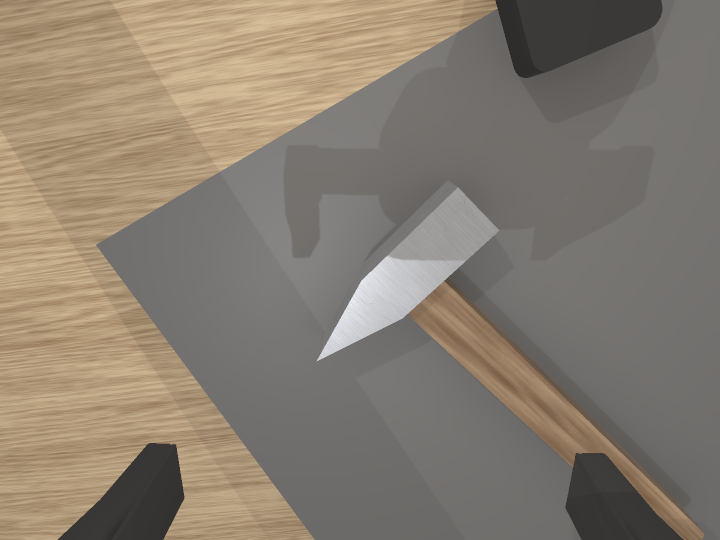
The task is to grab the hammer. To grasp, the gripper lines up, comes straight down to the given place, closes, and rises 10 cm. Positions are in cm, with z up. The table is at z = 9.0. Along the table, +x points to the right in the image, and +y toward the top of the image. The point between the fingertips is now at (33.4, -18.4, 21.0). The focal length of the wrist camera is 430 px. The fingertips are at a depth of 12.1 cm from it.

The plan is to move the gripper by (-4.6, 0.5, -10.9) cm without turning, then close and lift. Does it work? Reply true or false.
false

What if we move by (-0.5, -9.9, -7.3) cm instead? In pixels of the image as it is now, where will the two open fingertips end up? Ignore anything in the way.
(256, 519) and (469, 525)

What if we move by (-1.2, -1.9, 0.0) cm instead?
(149, 521) and (518, 531)
